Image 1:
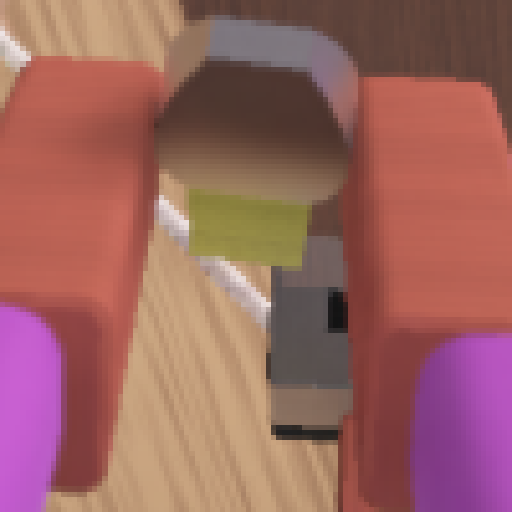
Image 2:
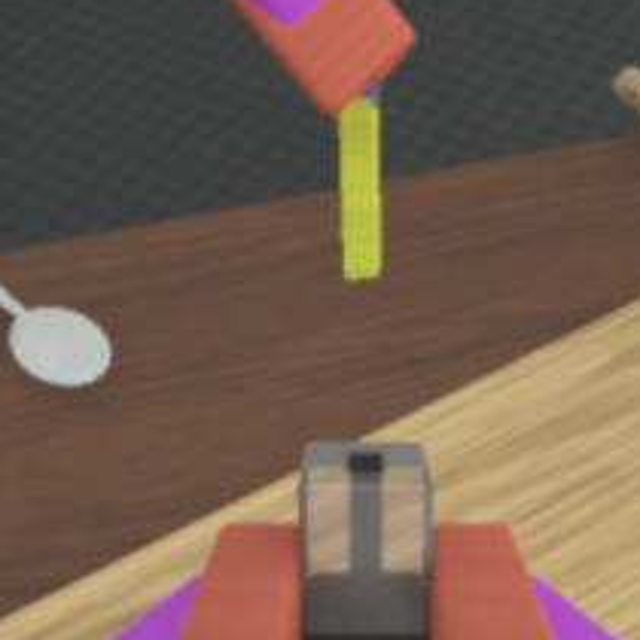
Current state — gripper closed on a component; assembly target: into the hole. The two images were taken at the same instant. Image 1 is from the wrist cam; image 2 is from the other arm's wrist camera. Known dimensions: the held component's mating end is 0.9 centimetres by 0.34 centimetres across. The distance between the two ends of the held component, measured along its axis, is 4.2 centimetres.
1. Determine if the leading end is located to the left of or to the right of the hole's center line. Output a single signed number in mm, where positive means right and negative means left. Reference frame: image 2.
-0.3
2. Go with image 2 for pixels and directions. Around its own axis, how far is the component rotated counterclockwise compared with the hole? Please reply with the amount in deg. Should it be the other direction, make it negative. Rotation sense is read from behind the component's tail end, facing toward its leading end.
-4
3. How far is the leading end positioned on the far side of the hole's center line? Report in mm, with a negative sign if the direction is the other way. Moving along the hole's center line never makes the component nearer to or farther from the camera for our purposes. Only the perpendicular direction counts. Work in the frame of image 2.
11.4
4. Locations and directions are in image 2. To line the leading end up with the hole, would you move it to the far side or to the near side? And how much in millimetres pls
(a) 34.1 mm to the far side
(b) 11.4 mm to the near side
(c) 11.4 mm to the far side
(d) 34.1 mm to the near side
b
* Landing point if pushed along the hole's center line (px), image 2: (363, 438)
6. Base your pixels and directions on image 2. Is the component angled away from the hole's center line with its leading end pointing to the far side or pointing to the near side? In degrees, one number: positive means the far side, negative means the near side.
3
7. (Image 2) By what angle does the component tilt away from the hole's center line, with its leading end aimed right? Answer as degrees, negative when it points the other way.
1
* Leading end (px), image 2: (362, 273)
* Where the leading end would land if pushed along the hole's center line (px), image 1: (253, 310)
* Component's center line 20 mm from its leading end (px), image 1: (253, 163)
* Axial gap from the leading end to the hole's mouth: 19.7 mm
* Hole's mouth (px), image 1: (379, 312)
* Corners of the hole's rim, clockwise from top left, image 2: (349, 451), (381, 451), (382, 471), (348, 471)
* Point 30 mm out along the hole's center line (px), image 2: (365, 179)
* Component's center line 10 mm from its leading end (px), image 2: (360, 182)
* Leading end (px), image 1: (248, 243)
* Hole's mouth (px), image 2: (365, 461)
